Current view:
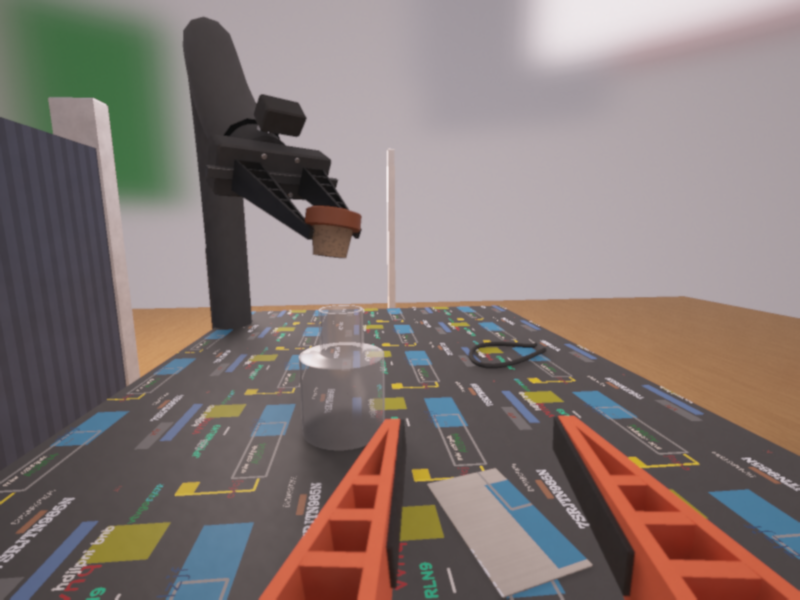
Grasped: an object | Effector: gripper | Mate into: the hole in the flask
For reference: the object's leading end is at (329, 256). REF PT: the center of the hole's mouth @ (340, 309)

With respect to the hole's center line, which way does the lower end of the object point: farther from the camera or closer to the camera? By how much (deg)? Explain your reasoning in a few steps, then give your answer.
If it were straight, the object would be seen about 87° from end-on
It's seen about 92° from end-on
Its rear end leans 92 - 87 = 5° farther from the camera, so its lower end points closer to the camera
Answer: closer, 5°
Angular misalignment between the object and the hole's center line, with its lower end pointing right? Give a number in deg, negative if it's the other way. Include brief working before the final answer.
Lower end at (329, 256)
30 mm back along its center line: (333, 219)
If it were straight, that would be at (328, 219)
The difference has a component of 5.0 px right
At about 1.25 px/mm, that's 5.0 / 1.25 = 4.0 mm
Its rear end leans asin(4.0 / 30) = 8° that way, so its lower end points left
Answer: -8
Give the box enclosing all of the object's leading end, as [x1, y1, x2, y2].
[312, 254, 346, 258]
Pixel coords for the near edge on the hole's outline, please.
(341, 313)
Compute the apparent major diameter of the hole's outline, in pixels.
40 px
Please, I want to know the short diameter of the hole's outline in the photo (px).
8 px
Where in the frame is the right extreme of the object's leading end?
(346, 258)
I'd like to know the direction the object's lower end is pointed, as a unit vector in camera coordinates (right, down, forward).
[-0.11, 0.99, 0.05]
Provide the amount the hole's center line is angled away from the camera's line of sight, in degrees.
79°
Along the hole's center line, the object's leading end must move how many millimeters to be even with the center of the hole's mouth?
43.9 mm
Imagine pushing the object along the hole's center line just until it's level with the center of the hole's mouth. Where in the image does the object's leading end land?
(331, 309)
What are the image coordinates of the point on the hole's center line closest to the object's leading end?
(339, 256)
